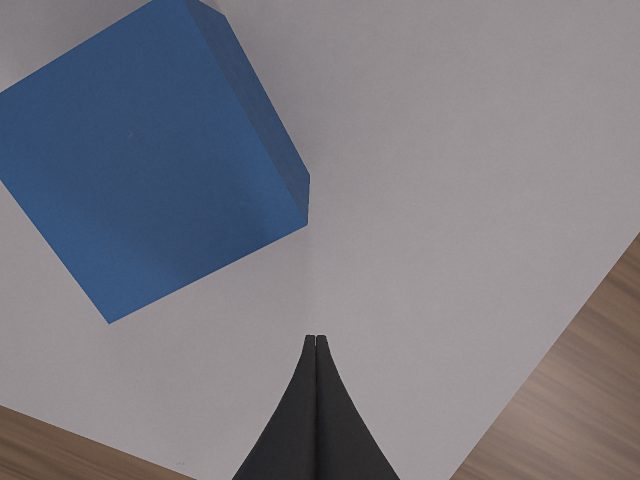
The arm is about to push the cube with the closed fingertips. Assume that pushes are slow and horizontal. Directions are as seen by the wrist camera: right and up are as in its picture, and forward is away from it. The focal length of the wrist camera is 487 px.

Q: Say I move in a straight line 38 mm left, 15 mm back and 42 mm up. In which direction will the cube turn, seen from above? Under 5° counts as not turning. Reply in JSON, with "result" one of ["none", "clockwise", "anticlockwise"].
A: {"result": "none"}

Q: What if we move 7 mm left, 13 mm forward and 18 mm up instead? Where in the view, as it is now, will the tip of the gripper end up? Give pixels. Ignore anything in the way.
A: (296, 279)
